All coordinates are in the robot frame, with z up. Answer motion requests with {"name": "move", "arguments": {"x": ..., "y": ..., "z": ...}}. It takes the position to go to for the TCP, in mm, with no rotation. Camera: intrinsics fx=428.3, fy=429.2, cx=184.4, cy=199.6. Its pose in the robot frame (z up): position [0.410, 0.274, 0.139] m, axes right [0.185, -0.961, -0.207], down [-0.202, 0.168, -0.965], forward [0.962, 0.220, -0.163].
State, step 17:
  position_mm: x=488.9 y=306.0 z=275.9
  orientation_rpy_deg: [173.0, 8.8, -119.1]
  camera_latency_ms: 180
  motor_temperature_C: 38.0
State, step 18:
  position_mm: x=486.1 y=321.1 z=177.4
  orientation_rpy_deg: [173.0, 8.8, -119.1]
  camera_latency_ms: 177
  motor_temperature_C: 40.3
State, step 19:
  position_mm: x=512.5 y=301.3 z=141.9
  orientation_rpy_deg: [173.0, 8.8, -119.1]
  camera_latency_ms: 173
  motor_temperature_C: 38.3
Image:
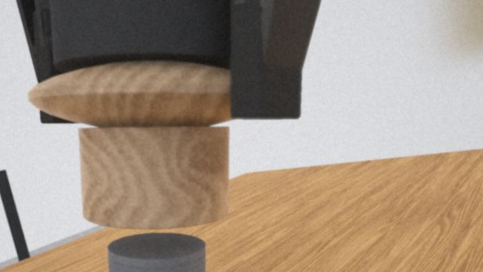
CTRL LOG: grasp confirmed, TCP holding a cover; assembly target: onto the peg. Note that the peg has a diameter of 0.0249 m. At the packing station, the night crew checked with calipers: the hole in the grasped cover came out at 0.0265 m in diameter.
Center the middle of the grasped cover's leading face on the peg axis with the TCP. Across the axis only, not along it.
{"name": "move", "arguments": {"x": 512.4, "y": 301.4, "z": 141.9}}
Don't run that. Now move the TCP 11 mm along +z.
{"name": "move", "arguments": {"x": 512.5, "y": 301.3, "z": 152.9}}
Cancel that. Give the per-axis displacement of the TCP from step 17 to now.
x=23.6 y=-4.7 z=-134.0
